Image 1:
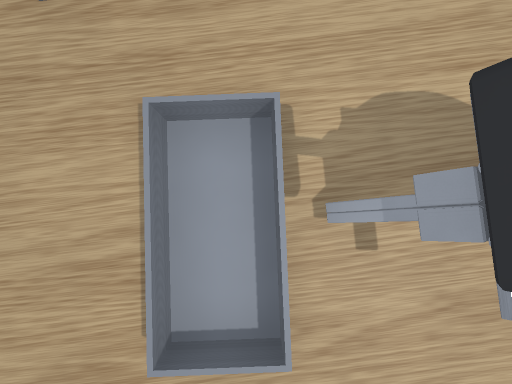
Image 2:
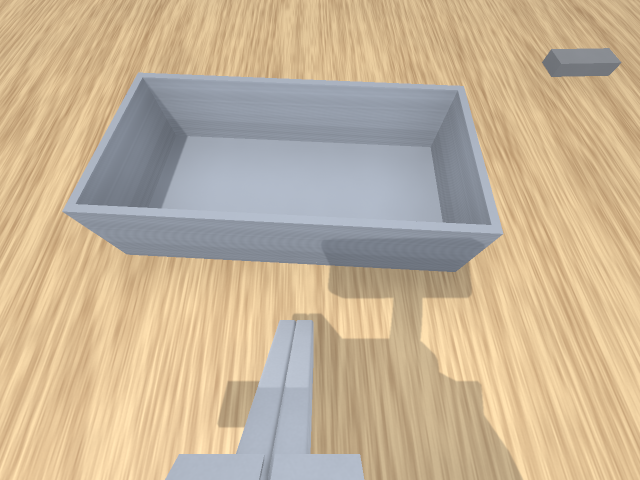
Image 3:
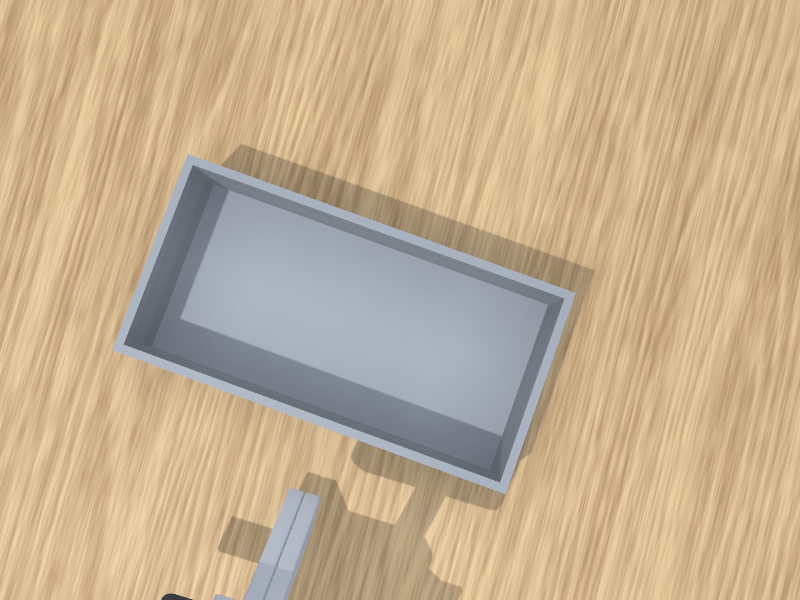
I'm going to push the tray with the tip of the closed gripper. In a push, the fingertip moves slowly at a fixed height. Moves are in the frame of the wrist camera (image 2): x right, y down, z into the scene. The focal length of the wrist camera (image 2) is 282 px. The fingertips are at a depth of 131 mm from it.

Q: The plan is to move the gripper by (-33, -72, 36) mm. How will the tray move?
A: It slides, and turns clockwise by about 25° (seen from above).
